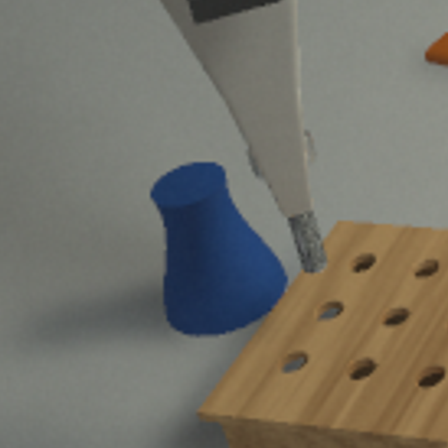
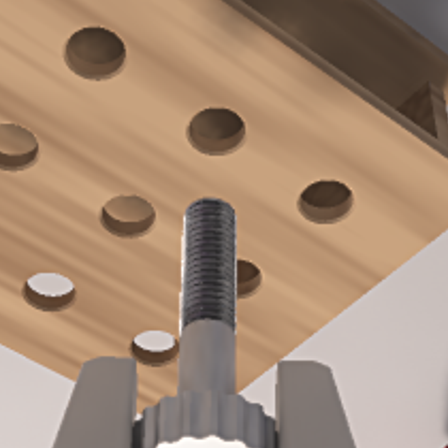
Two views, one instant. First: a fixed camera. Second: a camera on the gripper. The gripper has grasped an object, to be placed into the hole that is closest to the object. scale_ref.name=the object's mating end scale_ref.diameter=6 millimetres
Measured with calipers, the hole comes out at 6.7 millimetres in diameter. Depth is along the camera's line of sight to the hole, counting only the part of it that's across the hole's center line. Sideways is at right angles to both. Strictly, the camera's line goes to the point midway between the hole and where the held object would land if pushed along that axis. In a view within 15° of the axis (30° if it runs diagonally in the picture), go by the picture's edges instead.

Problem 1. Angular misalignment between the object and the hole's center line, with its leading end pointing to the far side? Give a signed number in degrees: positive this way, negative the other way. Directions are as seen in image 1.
1

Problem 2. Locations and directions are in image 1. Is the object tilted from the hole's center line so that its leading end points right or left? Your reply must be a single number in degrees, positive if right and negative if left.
0

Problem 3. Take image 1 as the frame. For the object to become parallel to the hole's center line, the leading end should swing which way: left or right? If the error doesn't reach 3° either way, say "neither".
neither

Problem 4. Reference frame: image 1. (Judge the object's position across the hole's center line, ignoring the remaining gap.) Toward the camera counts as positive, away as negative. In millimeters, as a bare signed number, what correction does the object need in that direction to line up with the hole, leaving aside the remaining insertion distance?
-0.8
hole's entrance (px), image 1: (328, 309)
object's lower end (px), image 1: (315, 266)
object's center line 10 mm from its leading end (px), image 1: (306, 234)
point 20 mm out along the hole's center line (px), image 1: (309, 247)
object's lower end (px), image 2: (210, 215)
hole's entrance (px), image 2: (217, 131)
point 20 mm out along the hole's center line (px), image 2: (217, 248)
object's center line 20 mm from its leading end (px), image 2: (207, 348)
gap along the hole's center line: 14.6 mm
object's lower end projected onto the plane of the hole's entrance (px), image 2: (210, 132)
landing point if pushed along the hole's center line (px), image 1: (329, 311)
